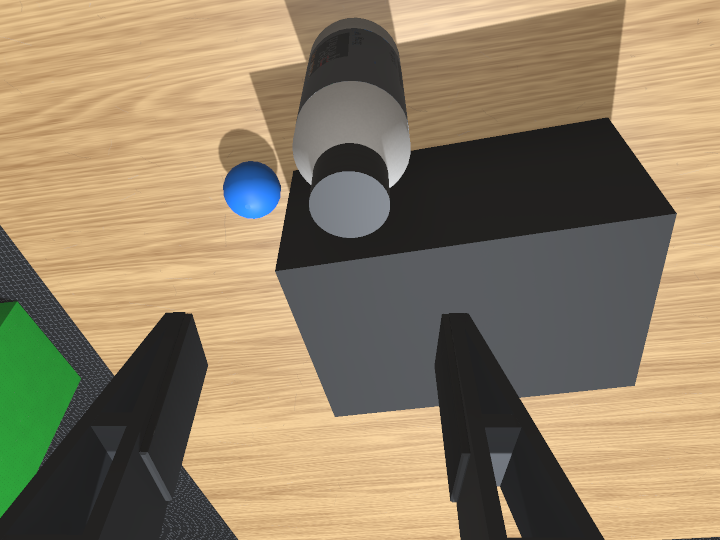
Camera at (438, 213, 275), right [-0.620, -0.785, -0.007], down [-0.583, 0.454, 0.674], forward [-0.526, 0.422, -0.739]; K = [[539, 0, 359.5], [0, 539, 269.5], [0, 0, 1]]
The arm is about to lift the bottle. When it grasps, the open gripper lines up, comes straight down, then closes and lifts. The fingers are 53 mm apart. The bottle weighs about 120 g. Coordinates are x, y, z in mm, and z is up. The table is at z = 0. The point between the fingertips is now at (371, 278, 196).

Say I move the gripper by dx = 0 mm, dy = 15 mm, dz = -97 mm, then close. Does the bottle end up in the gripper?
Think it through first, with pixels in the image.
Open fingertips: (232, 153) and (376, 153)
Their height above the table: 100 mm
Way in: a finger hits the bottle at (378, 180).
Answer: No.

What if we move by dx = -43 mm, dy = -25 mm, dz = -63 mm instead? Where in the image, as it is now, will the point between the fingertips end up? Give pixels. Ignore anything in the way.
(474, 230)

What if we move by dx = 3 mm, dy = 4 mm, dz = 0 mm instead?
(298, 341)

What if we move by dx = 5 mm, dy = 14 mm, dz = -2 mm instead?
(260, 346)

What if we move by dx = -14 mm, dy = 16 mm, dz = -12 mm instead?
(309, 356)
